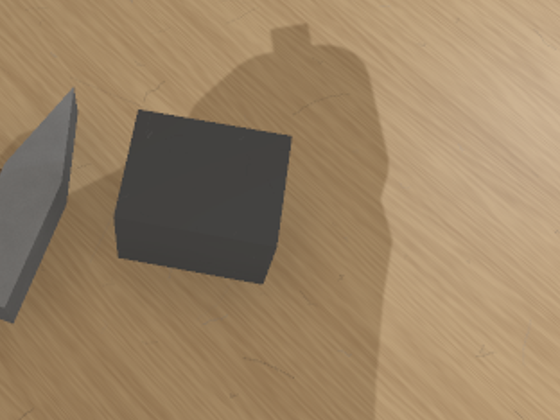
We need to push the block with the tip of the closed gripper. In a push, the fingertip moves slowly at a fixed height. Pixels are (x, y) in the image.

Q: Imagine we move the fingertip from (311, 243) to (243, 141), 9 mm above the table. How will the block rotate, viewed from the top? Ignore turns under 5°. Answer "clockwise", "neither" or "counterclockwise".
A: counterclockwise

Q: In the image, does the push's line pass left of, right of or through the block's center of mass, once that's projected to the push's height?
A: Right of it

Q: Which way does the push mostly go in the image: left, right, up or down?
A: up
